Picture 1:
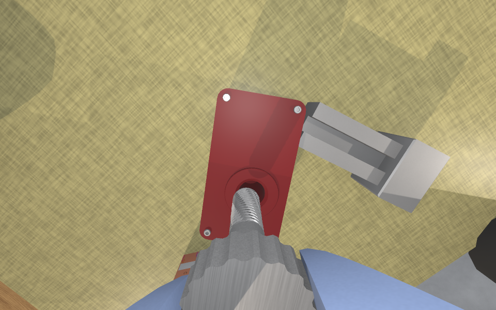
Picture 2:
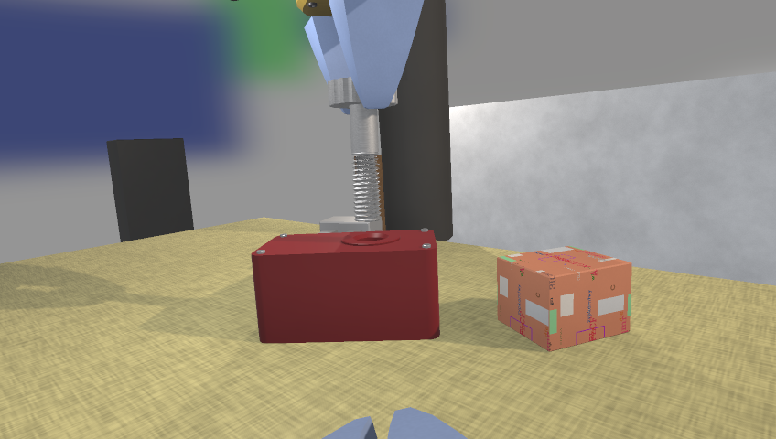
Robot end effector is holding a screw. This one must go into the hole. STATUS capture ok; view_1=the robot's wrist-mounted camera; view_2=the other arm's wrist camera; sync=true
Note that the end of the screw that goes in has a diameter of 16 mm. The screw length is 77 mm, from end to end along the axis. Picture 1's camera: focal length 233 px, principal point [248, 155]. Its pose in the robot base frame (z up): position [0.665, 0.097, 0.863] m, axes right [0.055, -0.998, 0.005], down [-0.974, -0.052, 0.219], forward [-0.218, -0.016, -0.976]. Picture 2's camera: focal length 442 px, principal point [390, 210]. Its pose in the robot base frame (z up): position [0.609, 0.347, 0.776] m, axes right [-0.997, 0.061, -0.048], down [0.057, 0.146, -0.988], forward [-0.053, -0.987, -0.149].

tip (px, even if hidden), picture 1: [245, 199]
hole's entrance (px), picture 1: [251, 194]
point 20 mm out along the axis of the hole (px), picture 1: [252, 208]
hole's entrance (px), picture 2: [370, 236]
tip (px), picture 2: [367, 219]
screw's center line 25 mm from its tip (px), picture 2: [366, 176]
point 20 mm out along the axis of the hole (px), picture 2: [368, 203]
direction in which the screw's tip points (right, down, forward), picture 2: [0.03, 0.99, 0.13]
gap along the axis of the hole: 10.9 mm
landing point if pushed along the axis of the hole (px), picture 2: [368, 238]
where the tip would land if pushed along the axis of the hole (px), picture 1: [246, 192]
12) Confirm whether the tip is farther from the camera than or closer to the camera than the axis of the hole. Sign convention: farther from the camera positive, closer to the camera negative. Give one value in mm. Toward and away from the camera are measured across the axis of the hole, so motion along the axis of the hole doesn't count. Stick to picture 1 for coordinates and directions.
-1.4
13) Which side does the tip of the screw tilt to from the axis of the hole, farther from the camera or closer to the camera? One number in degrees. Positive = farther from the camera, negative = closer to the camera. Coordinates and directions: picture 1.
-1
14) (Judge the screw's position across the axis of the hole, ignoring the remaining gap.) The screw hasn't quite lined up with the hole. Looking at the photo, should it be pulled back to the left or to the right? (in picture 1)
It should be pulled back to the right.
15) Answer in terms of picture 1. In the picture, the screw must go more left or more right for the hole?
More right
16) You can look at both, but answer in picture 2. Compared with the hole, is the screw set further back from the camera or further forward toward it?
Further forward
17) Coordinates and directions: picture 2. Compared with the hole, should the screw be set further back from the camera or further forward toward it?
Further back
